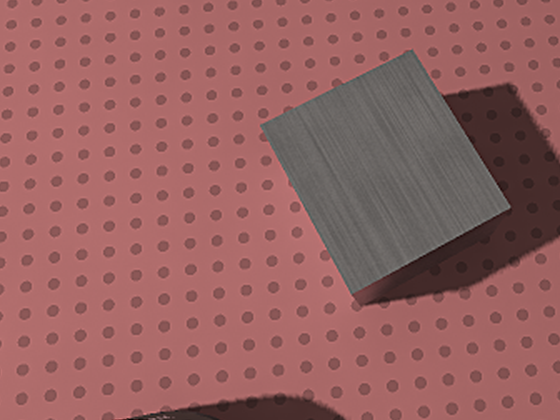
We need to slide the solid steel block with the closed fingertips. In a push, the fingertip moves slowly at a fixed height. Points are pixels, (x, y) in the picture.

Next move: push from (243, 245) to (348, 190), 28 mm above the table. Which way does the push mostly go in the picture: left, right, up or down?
right

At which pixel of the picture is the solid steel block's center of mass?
(385, 184)

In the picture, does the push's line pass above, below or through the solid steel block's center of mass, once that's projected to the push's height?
Through it

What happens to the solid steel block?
It slides along with almost no turn.
